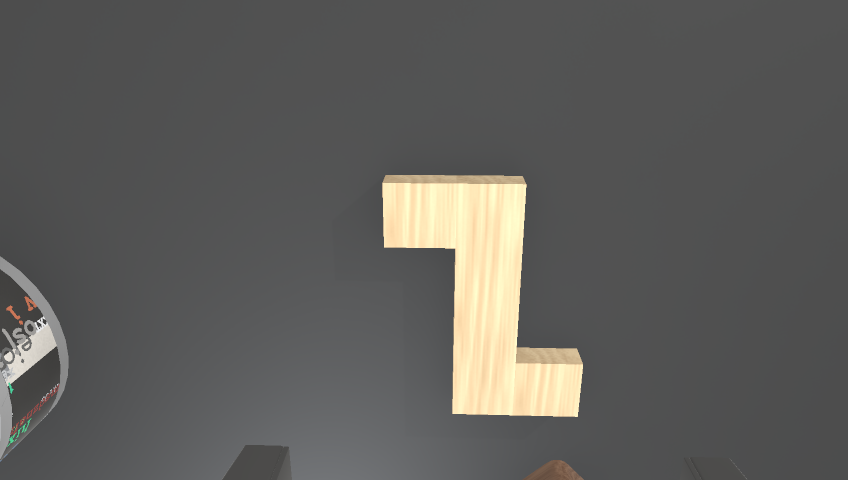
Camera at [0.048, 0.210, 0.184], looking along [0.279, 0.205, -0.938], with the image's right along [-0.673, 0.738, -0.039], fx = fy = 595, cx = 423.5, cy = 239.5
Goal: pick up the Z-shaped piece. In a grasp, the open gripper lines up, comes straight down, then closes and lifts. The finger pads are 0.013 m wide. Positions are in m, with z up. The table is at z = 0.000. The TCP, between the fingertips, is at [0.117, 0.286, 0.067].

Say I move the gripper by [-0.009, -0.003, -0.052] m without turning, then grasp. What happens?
The fingers miss it, and close on air.

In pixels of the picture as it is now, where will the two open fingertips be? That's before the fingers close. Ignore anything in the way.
[340, 332] and [635, 338]

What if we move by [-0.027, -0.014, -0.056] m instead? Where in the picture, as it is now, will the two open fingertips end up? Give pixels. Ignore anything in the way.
[352, 267] and [653, 272]

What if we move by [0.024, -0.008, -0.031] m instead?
[248, 426] and [560, 434]
